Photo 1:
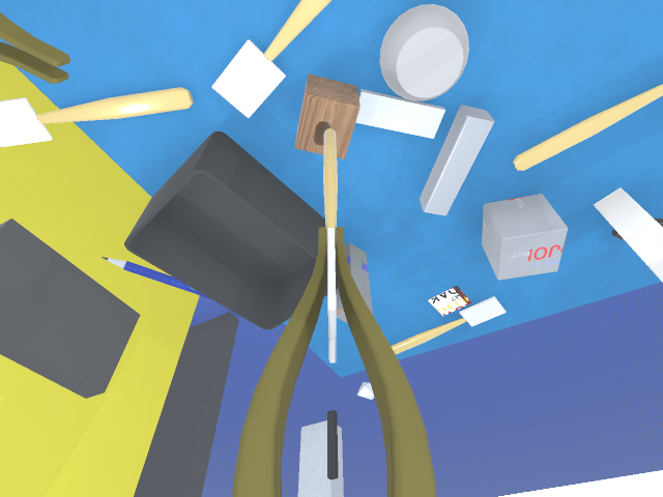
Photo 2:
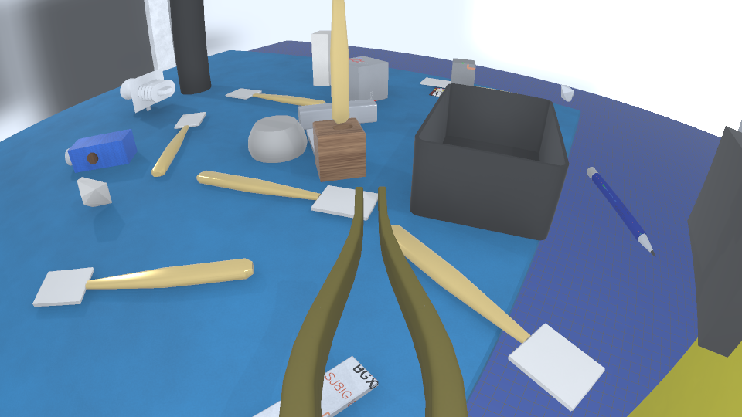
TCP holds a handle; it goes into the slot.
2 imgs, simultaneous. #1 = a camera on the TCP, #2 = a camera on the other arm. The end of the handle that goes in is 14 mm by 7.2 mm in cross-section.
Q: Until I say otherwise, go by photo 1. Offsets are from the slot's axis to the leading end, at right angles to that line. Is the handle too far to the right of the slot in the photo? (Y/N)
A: Y

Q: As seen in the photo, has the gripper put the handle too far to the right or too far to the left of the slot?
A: It has put it too far to the right.

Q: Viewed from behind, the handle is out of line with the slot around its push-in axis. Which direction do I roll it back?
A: Clockwise

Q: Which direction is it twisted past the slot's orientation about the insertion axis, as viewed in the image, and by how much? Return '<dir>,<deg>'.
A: counterclockwise,14.4

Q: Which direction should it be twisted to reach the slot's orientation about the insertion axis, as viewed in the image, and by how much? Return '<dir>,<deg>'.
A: clockwise,14.4
